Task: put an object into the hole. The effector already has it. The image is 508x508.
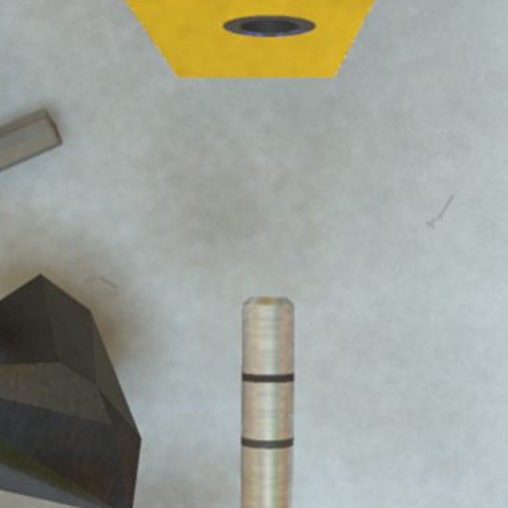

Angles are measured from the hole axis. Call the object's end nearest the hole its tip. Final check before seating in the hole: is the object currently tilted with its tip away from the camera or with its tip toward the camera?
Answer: It is tilted with its tip 7.0° away from the camera.
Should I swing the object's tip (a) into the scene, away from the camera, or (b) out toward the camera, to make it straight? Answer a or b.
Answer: b
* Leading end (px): [268, 296]
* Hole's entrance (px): [269, 26]
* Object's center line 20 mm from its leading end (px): [267, 465]
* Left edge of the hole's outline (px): [239, 26]
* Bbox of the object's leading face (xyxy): [250, 296, 286, 297]
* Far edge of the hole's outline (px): [269, 33]
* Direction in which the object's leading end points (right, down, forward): [0.01, -1.00, 0.08]
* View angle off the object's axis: 89.7°
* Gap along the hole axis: 32.2 mm
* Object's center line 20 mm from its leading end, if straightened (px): [268, 460]
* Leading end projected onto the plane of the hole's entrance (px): [268, 28]
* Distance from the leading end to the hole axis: 0.9 mm
